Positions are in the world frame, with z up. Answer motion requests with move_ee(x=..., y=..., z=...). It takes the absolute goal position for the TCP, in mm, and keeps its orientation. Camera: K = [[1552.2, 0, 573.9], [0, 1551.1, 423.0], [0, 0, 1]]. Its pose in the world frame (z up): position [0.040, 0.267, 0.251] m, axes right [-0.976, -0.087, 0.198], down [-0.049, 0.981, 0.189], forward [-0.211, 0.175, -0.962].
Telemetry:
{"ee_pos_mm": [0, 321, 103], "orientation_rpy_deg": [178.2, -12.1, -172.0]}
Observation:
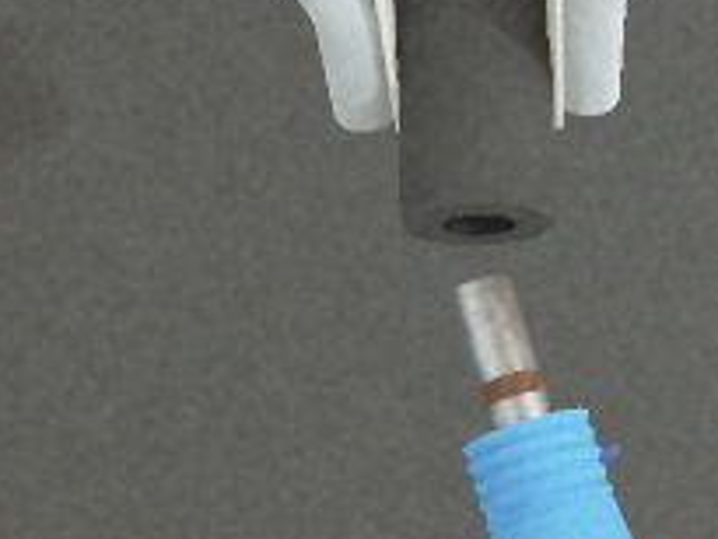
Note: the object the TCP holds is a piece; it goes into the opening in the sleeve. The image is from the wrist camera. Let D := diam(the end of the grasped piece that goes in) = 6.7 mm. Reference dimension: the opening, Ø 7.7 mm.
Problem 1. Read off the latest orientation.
[178.2, -12.1, -172.0]
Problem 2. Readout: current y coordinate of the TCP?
321 mm
